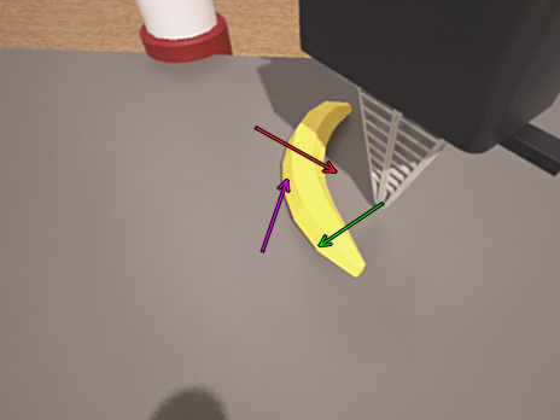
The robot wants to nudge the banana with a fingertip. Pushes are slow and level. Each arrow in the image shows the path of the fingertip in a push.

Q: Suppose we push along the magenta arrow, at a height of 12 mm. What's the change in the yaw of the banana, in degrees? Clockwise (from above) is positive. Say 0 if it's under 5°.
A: 0
